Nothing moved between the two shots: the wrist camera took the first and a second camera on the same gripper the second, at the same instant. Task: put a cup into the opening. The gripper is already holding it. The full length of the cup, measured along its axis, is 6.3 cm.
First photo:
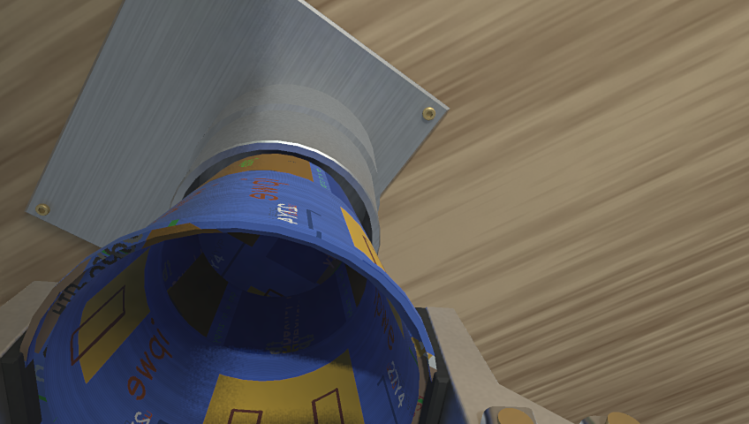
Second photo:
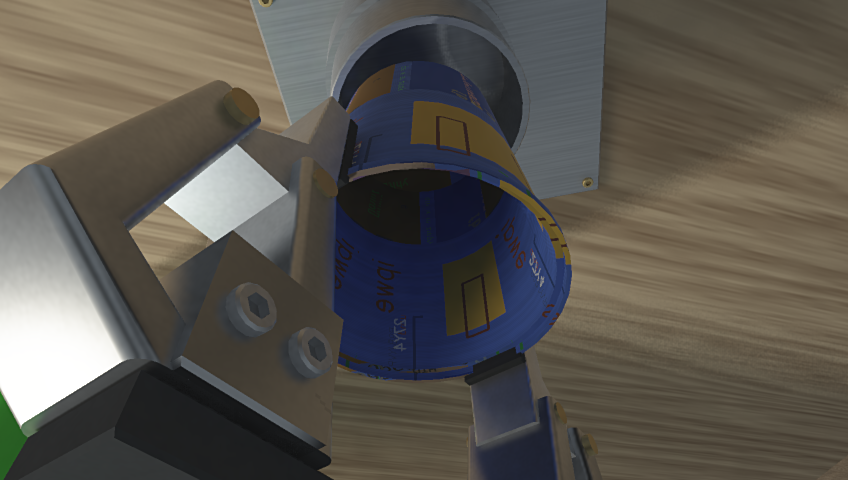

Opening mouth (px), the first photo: (275, 240)
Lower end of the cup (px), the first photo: (276, 230)
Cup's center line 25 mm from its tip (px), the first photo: (265, 277)
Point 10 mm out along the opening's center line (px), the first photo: (271, 261)
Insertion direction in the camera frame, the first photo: [-0.07, -0.47, 0.88]
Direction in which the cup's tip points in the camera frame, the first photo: [-0.10, -0.38, 0.92]
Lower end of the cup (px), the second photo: (418, 132)
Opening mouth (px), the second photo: (430, 119)
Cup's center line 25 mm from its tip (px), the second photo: (418, 182)
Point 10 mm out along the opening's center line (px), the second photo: (434, 135)
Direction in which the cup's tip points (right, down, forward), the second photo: [-0.01, -0.64, 0.77]
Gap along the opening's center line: 2.2 mm
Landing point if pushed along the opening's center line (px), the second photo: (417, 128)
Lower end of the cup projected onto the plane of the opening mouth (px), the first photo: (276, 226)

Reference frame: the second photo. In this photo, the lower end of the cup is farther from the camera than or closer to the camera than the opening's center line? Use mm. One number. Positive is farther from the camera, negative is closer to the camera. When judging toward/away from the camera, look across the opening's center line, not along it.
2.0

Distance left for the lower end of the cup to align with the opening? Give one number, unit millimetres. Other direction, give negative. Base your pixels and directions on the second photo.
-4.2

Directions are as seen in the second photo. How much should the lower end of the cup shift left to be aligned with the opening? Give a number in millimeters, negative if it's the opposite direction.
-4.2

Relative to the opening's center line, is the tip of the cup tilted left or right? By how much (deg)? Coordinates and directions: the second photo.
6 degrees right

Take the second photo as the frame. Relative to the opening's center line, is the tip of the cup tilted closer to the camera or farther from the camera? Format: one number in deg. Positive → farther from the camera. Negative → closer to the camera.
-2

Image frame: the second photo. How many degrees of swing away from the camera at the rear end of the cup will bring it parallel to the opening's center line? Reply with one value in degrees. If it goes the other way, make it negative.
-2
